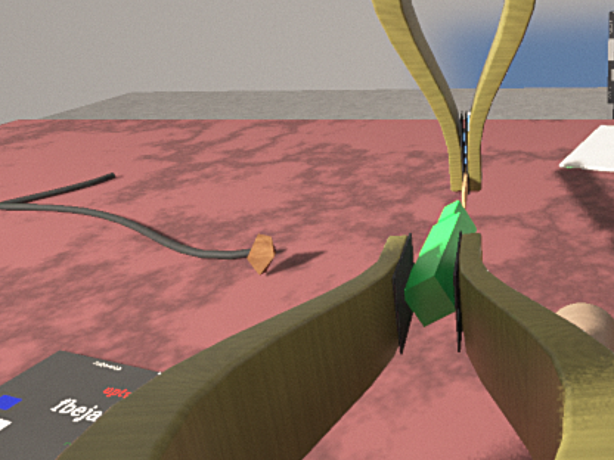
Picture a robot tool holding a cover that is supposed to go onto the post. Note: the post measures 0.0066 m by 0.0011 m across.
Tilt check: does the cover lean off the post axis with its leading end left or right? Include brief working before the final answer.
Leading end at (461, 218)
50 mm back along its center line: (435, 285)
If it were straight, that would be at (451, 285)
The difference has a component of 16.2 px left
At about 4.3 px/mm, that's 16.2 / 4.3 = 3.8 mm
Its tail end leans asin(3.8 / 50) = 4° that way, so its leading end points right
Final answer: right
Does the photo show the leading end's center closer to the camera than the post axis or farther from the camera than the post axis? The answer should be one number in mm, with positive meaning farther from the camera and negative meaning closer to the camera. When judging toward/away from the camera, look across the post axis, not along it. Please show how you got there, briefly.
Leading end at (461, 218), post at (463, 200)
Gap along the axis ≈ 20.0 mm
Pushed straight on, it lands at (463, 200)
Its miss has a component of 0.1 px closer to the camera
Scale that way ≈ 2.79 px/mm
Offset = 0.1 / 2.79 = 0.0 mm
Final answer: 0.0
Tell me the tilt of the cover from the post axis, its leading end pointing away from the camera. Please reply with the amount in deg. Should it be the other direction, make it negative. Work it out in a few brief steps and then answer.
If it were straight, the cover would be seen about 19° from end-on
It's seen about 20° from end-on
Its tail end leans 20 - 19 = 1° farther from the camera, so its leading end points closer to the camera
Final answer: -1
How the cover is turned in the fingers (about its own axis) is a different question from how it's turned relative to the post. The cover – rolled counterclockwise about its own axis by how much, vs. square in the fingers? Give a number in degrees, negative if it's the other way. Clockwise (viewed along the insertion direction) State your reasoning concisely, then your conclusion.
Across its leading end, its midline runs from (451, 203) to (470, 233)
Square in the fingers, that would run from (460, 201) to (462, 235)
So it's rolled about 28° counterclockwise
Final answer: 28
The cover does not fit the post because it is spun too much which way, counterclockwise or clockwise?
counterclockwise
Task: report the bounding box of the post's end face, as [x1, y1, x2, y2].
[461, 190, 465, 209]
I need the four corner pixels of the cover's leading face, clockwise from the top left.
(444, 207), (459, 199), (477, 229), (462, 237)
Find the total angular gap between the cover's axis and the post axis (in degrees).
4 degrees
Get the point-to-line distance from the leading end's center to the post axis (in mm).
0.0 mm
